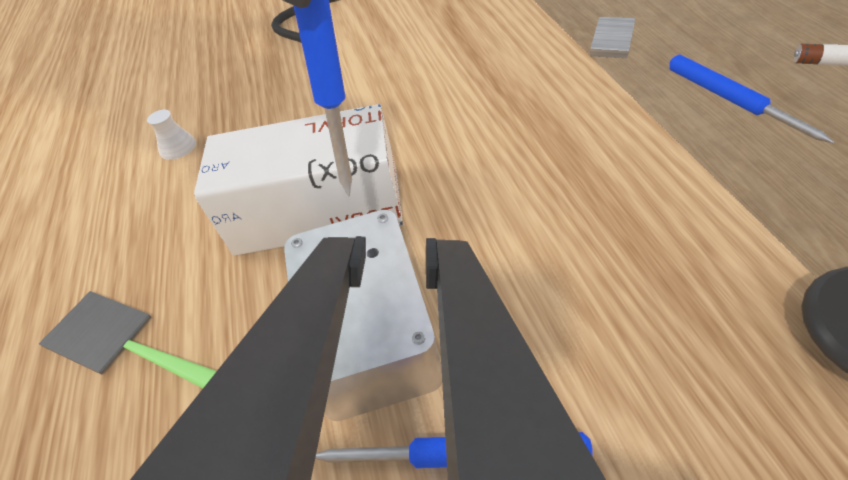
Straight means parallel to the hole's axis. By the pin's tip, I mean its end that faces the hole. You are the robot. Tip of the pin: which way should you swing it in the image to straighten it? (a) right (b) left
a
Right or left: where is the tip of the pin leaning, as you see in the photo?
left
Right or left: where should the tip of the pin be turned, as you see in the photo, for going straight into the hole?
right
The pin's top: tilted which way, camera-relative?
Away from the camera.
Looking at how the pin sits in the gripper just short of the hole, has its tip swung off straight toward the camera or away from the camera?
Its tip has swung 6° toward the camera.
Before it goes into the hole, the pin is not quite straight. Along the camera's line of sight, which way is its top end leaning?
Away from the camera
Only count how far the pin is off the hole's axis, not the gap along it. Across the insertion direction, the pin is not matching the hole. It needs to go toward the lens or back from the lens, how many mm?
Toward the lens, 3.4 mm.
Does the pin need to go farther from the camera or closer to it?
Closer to the camera, by 3.4 mm.
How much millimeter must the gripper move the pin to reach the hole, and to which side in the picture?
1.6 mm to the right
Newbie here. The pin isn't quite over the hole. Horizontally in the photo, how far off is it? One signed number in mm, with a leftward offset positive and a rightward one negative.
+1.6 mm
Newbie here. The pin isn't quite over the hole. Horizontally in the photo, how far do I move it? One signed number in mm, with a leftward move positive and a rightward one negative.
-1.6 mm
